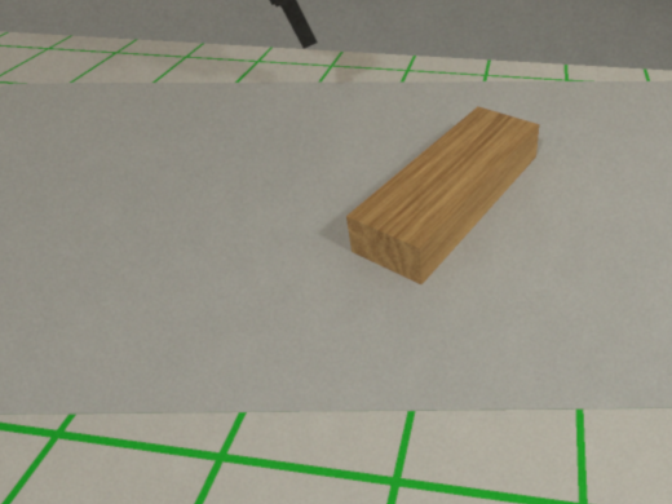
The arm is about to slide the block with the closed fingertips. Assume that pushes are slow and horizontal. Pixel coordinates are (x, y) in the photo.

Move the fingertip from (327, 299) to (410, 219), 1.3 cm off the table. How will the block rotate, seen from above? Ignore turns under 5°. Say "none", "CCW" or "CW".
none
